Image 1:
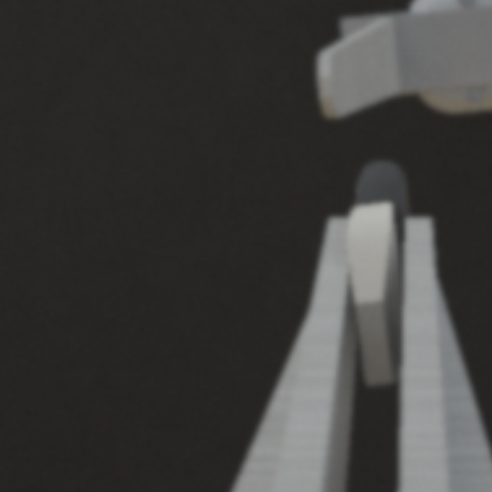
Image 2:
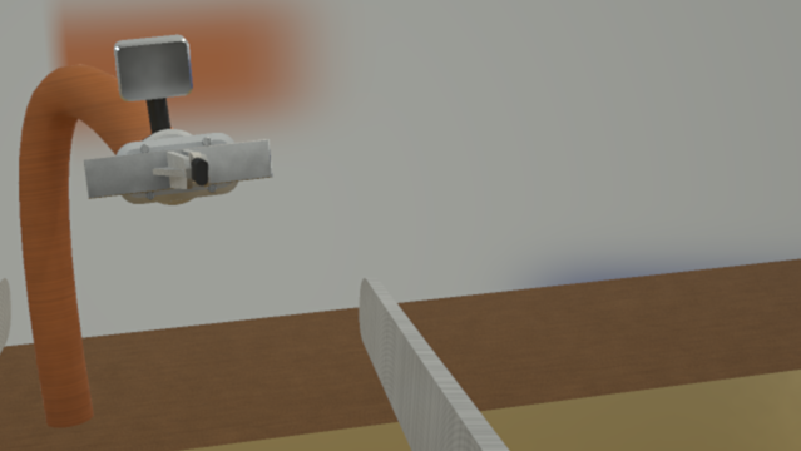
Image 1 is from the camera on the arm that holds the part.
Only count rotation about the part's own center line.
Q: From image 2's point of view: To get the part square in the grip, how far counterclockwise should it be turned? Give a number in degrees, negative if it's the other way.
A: 7
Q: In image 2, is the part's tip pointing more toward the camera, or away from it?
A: Toward
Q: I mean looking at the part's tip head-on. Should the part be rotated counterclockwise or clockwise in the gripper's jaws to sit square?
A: Counterclockwise
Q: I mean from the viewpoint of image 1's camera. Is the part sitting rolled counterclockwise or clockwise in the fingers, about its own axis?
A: Counterclockwise
